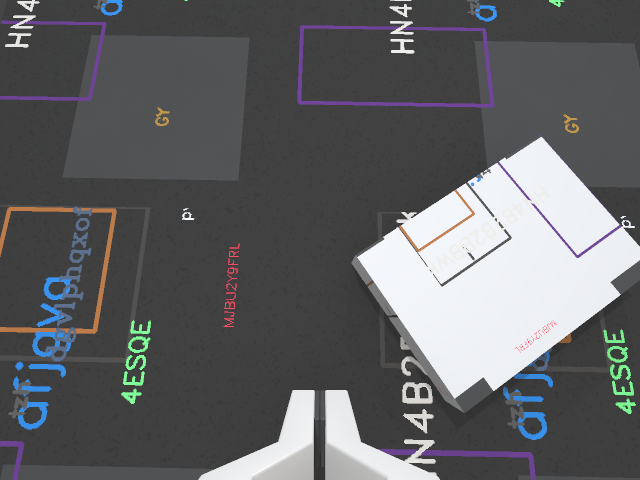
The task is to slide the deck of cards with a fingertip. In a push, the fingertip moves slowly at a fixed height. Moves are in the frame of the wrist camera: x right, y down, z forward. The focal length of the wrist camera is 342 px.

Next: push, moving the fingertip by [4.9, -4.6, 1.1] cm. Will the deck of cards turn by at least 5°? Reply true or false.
true

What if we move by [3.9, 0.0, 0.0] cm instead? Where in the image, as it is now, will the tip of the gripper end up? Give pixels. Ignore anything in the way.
[432, 412]
